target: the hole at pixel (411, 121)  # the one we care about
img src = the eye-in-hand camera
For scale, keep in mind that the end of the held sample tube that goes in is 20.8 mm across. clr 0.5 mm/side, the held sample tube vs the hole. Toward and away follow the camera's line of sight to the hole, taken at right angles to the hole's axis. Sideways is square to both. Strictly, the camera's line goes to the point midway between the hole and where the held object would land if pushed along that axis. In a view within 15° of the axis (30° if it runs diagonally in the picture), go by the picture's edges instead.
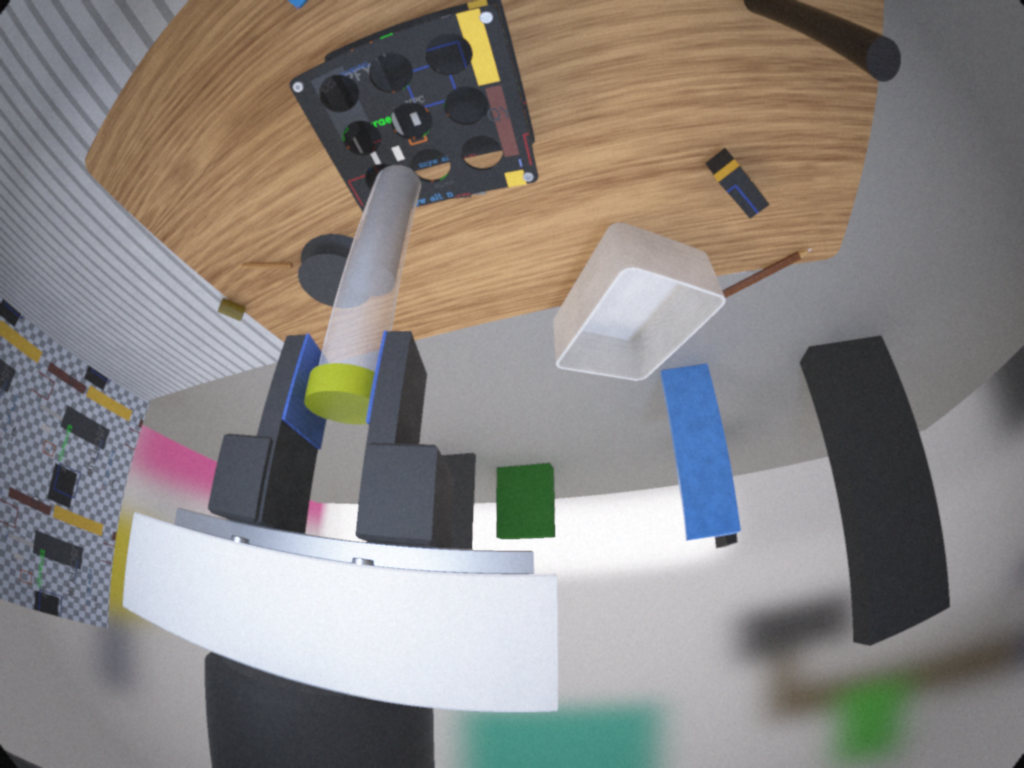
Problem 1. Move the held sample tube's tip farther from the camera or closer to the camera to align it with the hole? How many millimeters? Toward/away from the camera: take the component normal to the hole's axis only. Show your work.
Tip at (398, 182), hole at (411, 121)
Gap along the axis ≈ 38.3 mm
Pushed straight in, it lands at (414, 145)
Its miss has a component of 21.3 px farther from the camera
Scale that way ≈ 1.68 px/mm
Offset = 21.3 / 1.68 = 12.7 mm
=> closer, 12.7 mm
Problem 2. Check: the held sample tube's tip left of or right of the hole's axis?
right
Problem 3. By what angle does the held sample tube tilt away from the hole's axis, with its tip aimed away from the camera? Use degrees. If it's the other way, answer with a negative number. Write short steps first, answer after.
Tip at (398, 182)
50 mm back along its center line: (376, 260)
If it were straight, that would be at (371, 256)
The difference has a component of 1.7 px farther from the camera
At about 1.9 px/mm, that's 1.7 / 1.9 = 0.9 mm
Its tail end leans asin(0.9 / 50) = 1° that way, so its tip points closer to the camera
=> -1
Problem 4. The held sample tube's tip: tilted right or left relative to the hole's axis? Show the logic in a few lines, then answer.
Tip at (398, 182)
50 mm back along its center line: (376, 260)
If it were straight, that would be at (371, 256)
The difference has a component of 5.9 px right
At about 2.66 px/mm, that's 5.9 / 2.66 = 2.2 mm
Its tail end leans asin(2.2 / 50) = 3° that way, so its tip points left
=> left
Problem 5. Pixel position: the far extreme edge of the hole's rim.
(403, 137)
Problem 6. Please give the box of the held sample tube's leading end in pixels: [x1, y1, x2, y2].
[378, 166, 418, 198]
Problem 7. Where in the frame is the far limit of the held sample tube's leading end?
(392, 197)
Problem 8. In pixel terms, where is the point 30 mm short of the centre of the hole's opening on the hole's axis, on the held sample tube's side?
(397, 147)
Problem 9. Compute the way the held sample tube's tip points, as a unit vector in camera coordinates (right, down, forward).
[-0.03, -0.89, 0.46]
